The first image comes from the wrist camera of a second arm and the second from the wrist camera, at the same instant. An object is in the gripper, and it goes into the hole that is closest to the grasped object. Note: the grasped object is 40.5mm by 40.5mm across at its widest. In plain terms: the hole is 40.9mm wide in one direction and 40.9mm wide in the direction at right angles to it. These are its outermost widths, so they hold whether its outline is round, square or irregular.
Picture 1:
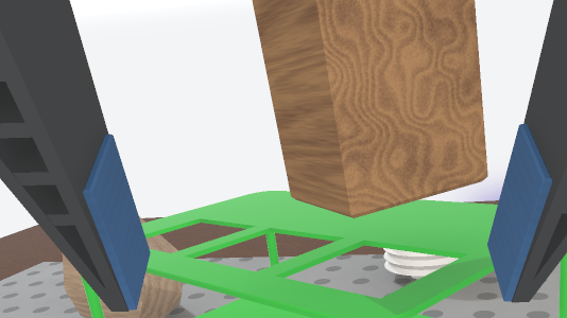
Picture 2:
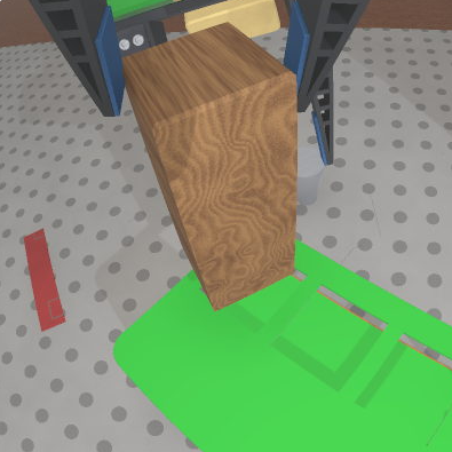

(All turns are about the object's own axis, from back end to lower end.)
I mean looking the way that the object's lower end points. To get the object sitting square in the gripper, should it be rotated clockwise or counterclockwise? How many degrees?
clockwise, 22 deg
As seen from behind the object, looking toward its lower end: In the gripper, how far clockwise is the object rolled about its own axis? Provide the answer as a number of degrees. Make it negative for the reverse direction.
-22
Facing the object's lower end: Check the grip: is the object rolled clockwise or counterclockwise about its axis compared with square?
clockwise
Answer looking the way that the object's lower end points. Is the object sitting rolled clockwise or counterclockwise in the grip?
counterclockwise
